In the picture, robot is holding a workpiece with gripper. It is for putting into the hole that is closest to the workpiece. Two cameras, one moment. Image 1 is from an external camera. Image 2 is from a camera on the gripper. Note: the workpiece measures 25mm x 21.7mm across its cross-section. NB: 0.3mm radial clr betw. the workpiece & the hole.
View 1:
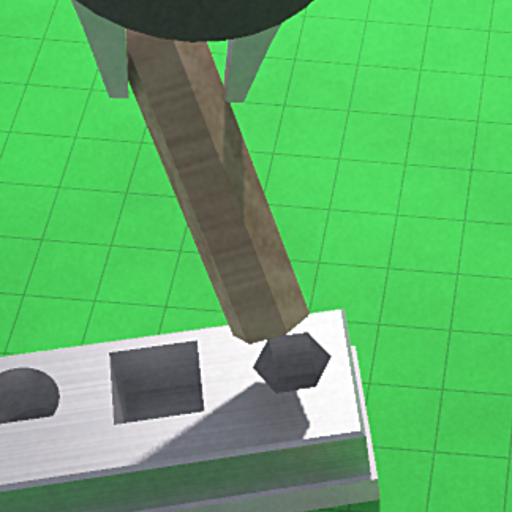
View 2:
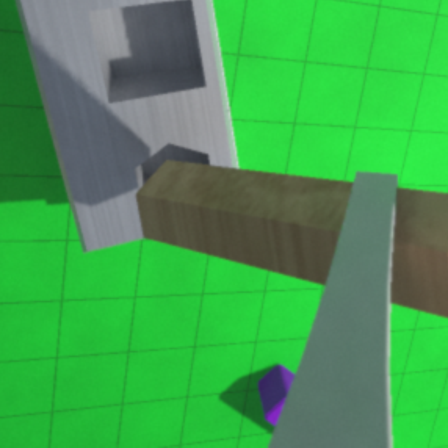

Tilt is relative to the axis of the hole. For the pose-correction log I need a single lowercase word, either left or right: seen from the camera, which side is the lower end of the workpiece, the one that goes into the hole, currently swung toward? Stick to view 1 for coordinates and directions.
right

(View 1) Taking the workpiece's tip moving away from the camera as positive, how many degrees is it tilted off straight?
-34°

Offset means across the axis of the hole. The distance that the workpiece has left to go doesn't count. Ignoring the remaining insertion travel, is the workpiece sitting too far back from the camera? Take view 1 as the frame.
No.

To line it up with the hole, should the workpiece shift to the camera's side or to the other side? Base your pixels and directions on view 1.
the other side

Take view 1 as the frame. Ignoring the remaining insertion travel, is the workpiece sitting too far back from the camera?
No.

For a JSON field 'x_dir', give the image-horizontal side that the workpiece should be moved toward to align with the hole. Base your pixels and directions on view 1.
right

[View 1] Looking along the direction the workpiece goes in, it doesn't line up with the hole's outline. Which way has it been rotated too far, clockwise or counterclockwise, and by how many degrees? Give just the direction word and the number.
clockwise 4

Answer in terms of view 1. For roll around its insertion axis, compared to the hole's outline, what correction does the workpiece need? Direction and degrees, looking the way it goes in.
Counterclockwise 4°

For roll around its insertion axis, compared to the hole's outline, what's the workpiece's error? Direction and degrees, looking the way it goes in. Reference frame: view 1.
Clockwise 4°
